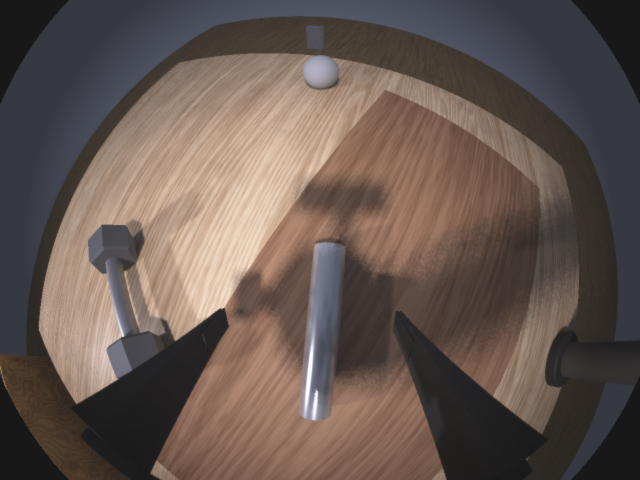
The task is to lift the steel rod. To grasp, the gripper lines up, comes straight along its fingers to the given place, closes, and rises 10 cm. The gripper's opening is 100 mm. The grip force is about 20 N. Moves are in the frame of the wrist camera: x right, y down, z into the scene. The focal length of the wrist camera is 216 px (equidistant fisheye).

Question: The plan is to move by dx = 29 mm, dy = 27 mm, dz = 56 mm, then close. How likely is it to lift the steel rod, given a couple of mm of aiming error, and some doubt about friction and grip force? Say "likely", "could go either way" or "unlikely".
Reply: likely

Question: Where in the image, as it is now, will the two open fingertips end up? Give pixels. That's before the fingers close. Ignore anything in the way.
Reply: [287, 326] and [401, 323]

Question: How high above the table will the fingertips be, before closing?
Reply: 15 mm

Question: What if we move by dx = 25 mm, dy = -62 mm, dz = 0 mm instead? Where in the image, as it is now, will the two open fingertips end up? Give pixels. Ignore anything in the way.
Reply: [263, 214] and [434, 215]

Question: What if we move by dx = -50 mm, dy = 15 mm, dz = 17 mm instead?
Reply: [181, 320] and [310, 334]
